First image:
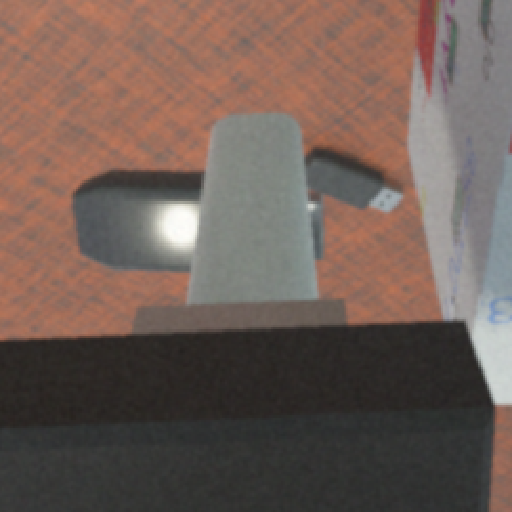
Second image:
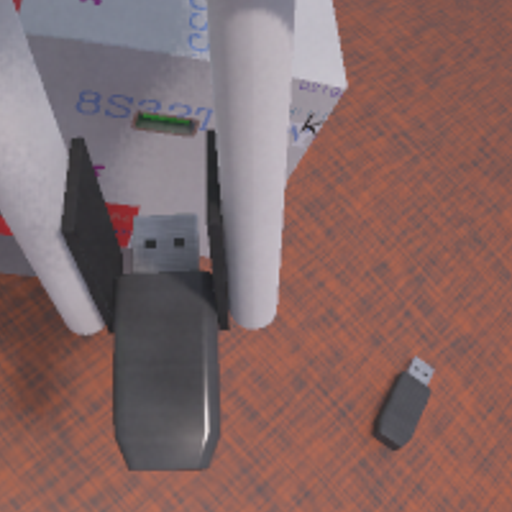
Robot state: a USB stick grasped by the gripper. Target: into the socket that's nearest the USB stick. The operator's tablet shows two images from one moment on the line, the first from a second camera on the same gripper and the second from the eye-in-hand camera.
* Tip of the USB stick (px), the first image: [323, 226]
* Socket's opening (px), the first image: [457, 210]
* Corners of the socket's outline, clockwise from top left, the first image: [458, 177], [463, 196], [456, 242], [452, 224]
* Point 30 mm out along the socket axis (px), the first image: [295, 217]
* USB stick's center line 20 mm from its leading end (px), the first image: [216, 222]
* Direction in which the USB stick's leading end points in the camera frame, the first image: [0.99, 0.02, -0.15]
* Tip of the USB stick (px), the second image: [166, 219]
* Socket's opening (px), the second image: [165, 124]
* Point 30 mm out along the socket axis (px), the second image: [161, 248]
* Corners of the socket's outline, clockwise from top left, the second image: [138, 112], [196, 121], [191, 135], [134, 126]
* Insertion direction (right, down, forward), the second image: [-0.02, -0.92, 0.39]
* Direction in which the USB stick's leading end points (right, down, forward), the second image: [-0.03, -0.97, 0.23]
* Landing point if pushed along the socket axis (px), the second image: [169, 117]
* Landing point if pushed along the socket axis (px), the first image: [459, 220]
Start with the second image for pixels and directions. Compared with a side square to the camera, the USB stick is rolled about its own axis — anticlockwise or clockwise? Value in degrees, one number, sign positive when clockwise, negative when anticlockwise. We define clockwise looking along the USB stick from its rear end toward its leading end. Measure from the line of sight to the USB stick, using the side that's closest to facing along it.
-6
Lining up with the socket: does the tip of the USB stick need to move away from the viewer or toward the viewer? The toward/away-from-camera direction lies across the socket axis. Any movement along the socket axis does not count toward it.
Away
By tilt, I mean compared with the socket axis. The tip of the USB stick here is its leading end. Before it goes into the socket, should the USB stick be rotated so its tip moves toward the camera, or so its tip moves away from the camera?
It should be rotated so its tip moves away from the camera.
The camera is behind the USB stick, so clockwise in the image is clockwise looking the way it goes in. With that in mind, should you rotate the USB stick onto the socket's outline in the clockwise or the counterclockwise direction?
Rotate it in the clockwise direction.
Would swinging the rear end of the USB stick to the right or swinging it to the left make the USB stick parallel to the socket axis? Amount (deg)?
1° left
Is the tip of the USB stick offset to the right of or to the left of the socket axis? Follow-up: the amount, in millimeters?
0.7 mm right
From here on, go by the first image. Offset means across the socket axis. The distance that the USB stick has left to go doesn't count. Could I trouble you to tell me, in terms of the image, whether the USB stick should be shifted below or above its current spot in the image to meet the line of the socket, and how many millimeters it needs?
Above, 1.8 mm
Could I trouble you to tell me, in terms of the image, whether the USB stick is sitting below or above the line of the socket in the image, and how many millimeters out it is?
Below, 1.8 mm
